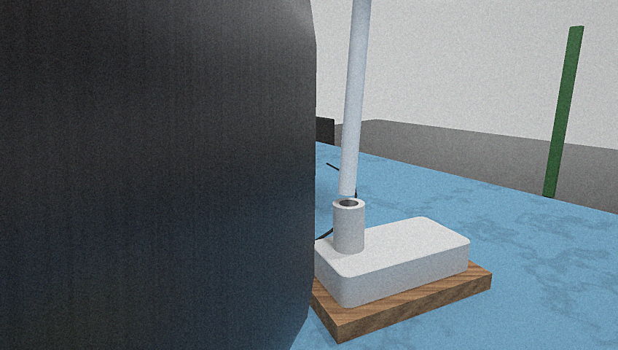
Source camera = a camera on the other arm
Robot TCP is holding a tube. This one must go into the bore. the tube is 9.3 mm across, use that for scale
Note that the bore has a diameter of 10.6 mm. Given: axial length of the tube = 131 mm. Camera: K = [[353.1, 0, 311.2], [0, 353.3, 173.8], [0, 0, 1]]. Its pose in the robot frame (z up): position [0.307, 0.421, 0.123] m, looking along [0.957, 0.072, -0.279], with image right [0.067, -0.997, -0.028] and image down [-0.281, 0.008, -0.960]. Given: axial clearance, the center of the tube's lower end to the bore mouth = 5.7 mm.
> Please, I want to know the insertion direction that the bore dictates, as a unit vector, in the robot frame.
[0.00, 0.00, -1.00]
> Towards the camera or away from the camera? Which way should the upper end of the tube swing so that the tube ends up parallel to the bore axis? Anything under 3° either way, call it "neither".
towards
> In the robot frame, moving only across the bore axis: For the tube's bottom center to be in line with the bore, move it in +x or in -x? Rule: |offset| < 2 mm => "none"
none
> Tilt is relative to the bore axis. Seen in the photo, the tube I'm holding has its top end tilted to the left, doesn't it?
No
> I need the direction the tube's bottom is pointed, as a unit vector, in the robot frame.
[-0.11, 0.08, -0.99]
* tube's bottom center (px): (346, 193)
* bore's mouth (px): (348, 203)
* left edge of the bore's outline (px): (338, 203)
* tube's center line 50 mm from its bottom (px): (354, 97)
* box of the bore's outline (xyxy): [338, 199, 358, 206]
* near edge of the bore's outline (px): (348, 206)
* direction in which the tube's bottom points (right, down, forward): [-0.06, 0.98, 0.17]
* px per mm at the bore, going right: 1.9
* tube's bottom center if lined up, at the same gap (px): (348, 193)
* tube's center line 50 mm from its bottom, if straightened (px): (346, 97)
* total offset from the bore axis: 1.6 mm
